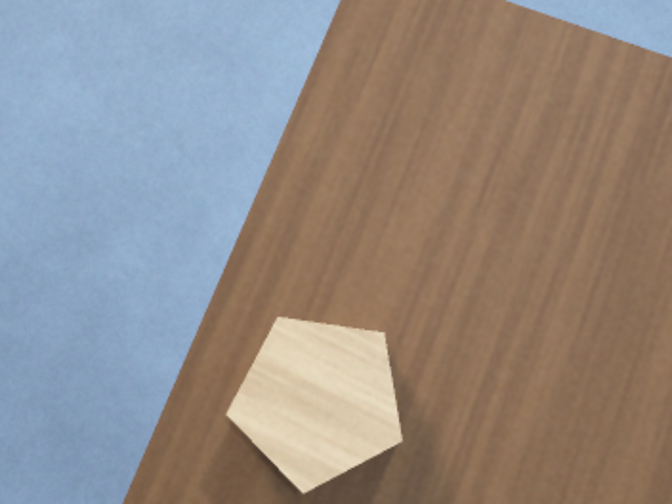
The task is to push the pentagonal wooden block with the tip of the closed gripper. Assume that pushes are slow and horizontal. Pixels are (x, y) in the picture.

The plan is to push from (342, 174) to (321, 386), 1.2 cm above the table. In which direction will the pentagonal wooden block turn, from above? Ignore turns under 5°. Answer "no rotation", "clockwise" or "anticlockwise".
no rotation

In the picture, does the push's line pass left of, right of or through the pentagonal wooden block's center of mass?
Through it

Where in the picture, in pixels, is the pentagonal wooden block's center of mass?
(321, 399)

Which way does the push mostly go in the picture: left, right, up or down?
down
